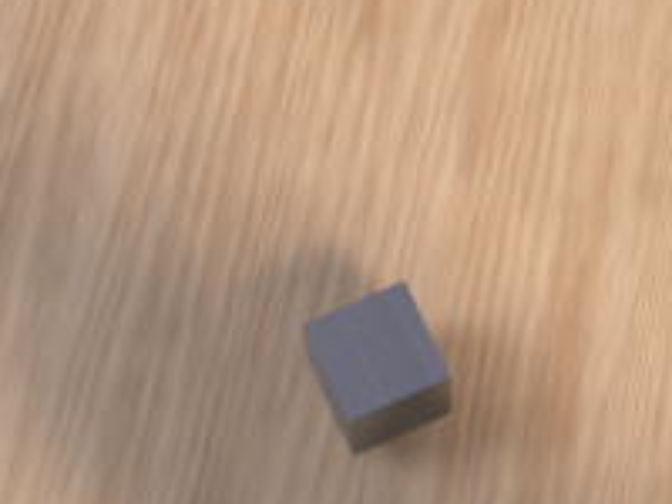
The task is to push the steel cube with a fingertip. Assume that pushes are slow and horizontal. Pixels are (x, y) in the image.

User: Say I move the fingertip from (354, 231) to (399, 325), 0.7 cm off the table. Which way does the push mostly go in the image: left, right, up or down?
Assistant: down

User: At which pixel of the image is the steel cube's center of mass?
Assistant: (378, 369)

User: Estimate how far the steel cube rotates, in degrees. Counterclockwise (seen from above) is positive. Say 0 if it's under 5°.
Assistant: -28
